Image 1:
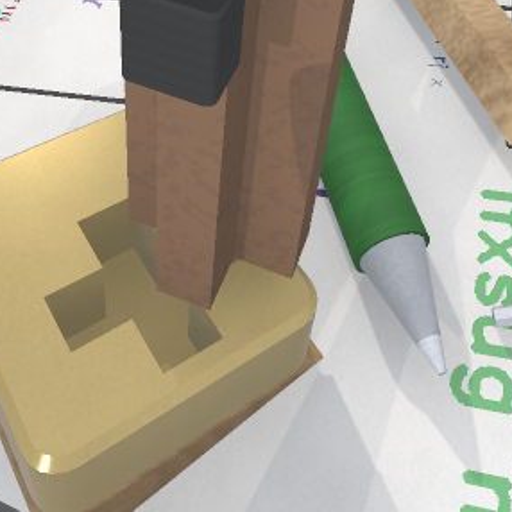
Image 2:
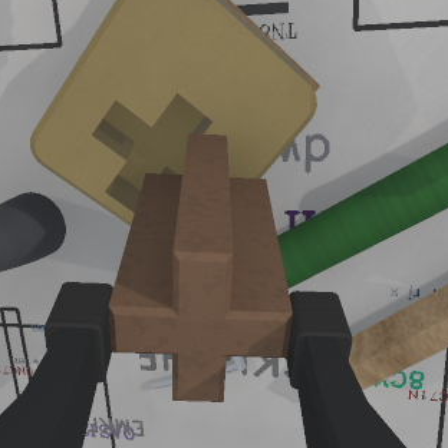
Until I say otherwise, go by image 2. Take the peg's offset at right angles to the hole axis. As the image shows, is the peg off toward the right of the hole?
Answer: Yes

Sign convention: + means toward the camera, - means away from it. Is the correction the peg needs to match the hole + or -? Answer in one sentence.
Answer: The correction is +.

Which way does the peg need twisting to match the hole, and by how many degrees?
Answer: Clockwise, 36°

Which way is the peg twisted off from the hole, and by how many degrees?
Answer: Counterclockwise, 36°

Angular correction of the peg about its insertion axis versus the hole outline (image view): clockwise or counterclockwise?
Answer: clockwise
